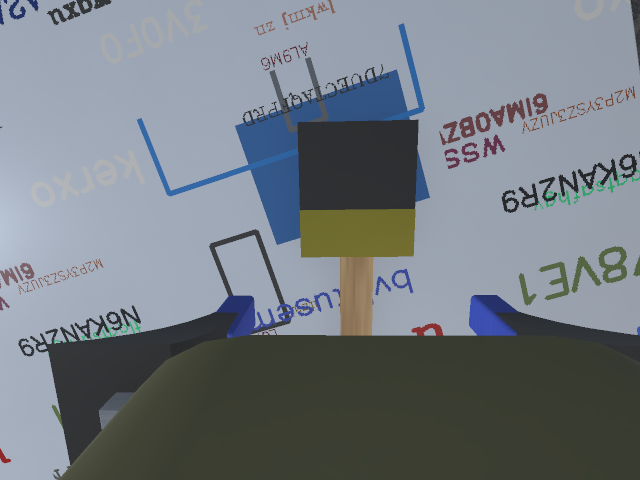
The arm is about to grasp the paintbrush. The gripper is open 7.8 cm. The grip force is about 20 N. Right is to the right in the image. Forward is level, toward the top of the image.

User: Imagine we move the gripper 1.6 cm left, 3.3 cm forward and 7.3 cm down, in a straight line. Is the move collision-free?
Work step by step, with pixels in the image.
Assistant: Path of the gripper's tip: (360, 311) to (322, 200)
Height above the table: 7.8 cm to 0.5 cm
After 7.3 cm, a finger hits the paintbrush at (400, 209).
Answer: No
